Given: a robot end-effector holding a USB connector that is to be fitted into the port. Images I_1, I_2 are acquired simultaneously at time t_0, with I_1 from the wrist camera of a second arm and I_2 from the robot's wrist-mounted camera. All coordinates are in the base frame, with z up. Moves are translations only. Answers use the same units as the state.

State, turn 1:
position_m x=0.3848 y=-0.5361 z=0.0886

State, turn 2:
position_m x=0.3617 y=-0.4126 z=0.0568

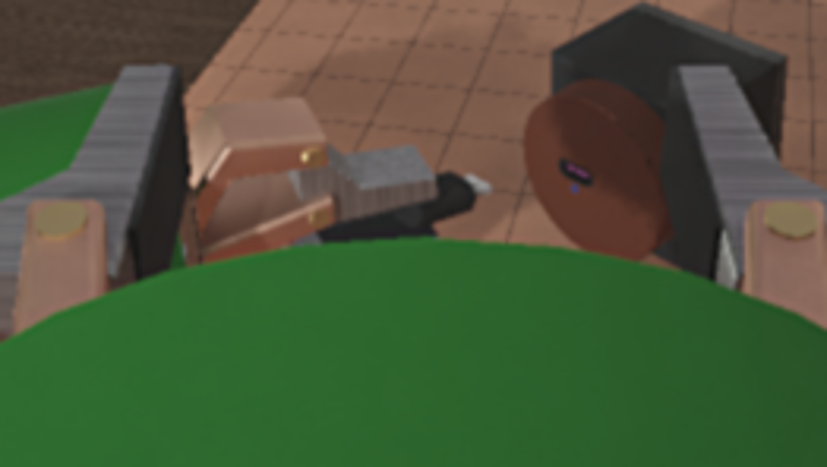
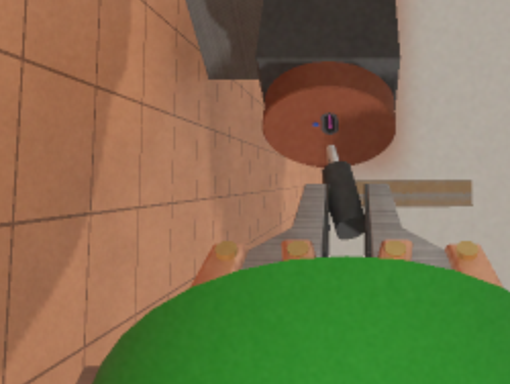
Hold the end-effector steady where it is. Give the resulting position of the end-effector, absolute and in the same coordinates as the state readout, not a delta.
x=0.3617 y=-0.4126 z=0.0568
